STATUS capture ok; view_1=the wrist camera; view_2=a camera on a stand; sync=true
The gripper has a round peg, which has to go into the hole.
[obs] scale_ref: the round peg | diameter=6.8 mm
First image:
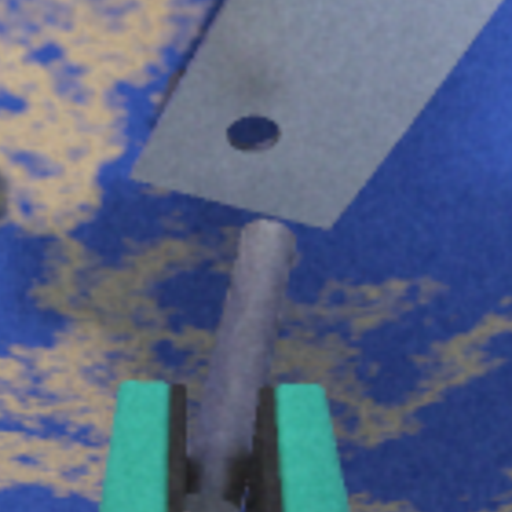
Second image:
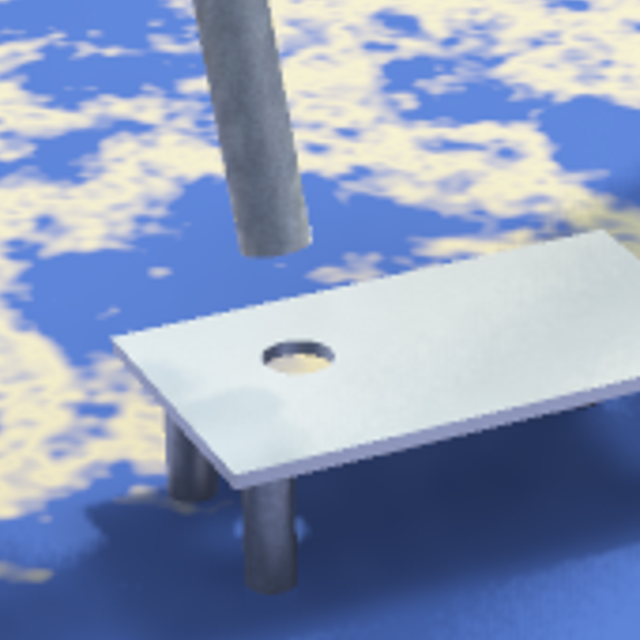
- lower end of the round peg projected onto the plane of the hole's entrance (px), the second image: (280, 377)
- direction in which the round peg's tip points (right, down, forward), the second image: [0.14, 0.90, 0.41]
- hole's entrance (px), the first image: (253, 134)
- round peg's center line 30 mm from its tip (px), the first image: (221, 449)
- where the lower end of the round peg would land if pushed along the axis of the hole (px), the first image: (264, 155)

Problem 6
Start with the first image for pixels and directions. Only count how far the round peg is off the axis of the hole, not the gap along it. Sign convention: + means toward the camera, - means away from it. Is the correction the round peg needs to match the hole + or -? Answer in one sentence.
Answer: The correction is +.

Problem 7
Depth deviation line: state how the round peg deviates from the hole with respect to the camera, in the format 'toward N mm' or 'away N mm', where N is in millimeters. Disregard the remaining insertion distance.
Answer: away 4 mm
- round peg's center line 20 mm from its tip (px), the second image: (237, 35)
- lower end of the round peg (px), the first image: (268, 237)
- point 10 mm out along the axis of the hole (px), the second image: (295, 263)

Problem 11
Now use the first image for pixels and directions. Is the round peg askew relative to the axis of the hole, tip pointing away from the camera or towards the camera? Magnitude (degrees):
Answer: away, 1°

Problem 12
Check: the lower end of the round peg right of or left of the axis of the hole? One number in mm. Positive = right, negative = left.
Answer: 1

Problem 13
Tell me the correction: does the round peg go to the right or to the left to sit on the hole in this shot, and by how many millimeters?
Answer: To the left, 1 millimeter

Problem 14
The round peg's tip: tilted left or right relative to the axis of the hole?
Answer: right

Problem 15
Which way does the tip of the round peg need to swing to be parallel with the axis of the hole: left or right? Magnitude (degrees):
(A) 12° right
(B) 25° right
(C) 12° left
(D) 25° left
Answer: C
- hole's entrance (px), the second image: (297, 357)
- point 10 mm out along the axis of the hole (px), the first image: (255, 193)
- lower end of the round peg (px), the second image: (275, 245)
